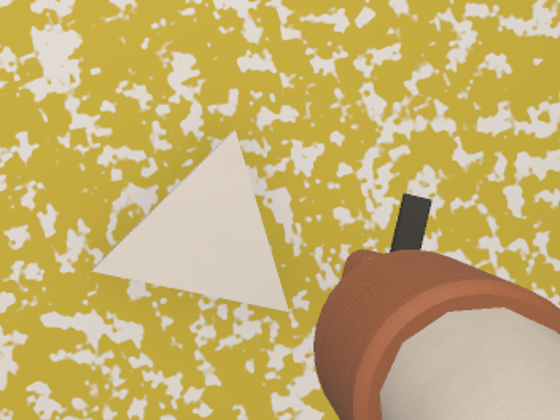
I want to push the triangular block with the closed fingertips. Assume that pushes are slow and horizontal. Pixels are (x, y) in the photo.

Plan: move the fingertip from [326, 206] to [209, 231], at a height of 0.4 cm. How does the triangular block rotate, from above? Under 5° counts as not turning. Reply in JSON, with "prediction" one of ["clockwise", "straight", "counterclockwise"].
{"prediction": "straight"}

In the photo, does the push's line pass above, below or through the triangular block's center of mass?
Through it

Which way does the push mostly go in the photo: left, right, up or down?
left
